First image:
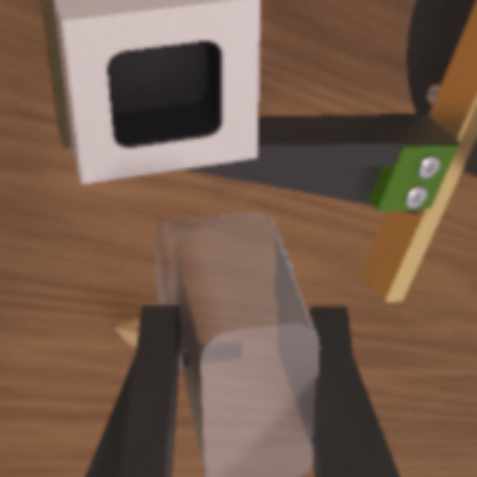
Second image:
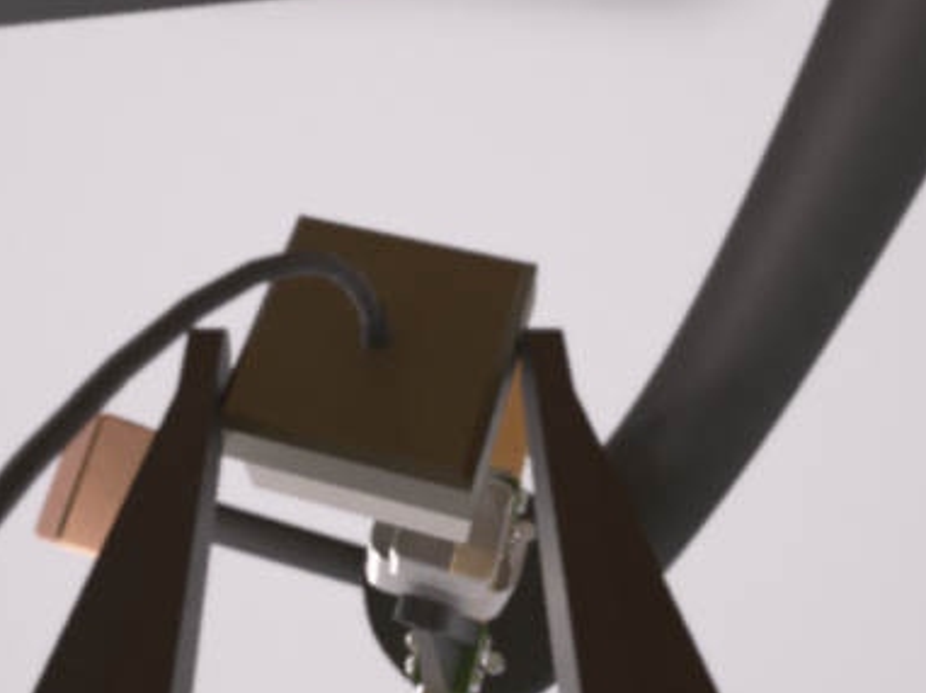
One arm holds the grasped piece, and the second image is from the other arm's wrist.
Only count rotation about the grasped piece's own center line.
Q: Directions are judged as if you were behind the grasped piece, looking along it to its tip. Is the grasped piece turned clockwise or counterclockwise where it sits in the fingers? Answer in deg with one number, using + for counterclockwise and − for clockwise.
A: 1
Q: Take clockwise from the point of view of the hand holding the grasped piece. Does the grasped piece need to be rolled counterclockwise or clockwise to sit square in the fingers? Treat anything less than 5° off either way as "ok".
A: ok
